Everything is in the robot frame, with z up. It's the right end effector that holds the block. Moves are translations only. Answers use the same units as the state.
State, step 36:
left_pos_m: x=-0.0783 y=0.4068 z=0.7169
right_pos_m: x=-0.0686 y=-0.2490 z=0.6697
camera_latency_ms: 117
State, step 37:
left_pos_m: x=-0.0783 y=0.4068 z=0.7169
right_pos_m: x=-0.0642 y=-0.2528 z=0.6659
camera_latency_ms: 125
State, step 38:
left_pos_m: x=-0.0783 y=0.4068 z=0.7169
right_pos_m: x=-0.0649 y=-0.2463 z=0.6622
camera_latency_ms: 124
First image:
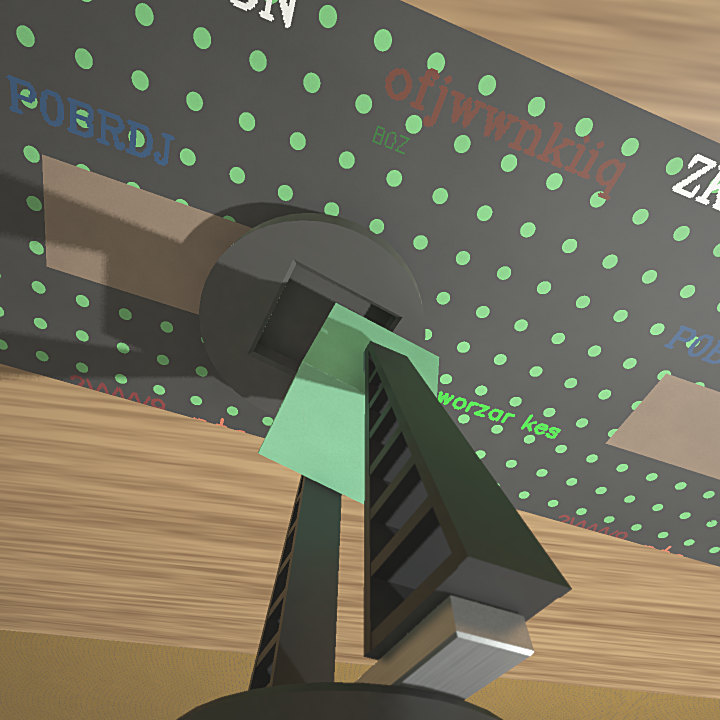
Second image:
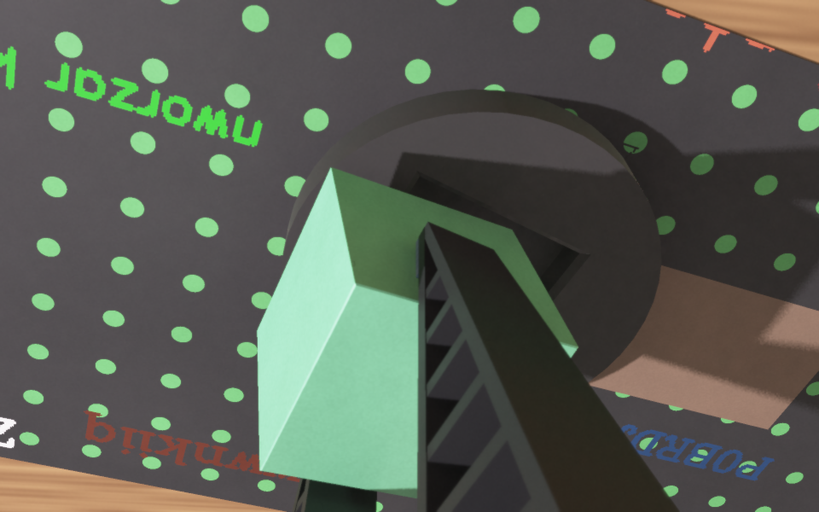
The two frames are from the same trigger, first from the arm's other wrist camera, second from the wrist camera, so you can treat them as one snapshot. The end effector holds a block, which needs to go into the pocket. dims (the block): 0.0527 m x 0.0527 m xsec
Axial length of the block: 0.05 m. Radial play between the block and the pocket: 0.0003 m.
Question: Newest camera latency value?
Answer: 124 ms
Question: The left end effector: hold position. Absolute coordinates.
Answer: x=-0.0783 y=0.4068 z=0.7169
